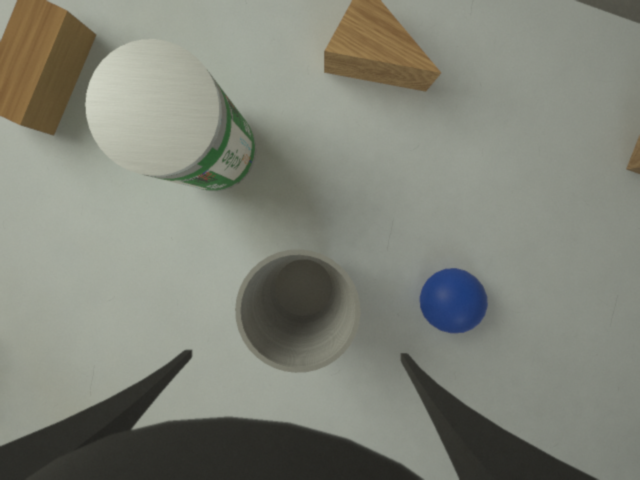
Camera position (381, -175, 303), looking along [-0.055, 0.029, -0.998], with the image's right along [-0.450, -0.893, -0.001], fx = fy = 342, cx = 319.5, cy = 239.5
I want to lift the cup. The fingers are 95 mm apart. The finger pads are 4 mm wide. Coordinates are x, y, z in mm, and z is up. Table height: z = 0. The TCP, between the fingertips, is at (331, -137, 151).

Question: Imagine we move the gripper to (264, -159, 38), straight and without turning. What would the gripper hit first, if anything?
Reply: The cup

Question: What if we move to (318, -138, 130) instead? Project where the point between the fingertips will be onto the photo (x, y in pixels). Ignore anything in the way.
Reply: (310, 360)

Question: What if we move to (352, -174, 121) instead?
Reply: (343, 267)

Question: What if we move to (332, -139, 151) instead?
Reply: (297, 352)

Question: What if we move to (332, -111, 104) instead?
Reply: (261, 341)

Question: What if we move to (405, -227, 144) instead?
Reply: (397, 121)

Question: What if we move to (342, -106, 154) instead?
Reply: (222, 367)

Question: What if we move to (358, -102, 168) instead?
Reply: (185, 350)

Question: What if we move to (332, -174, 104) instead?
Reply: (356, 293)
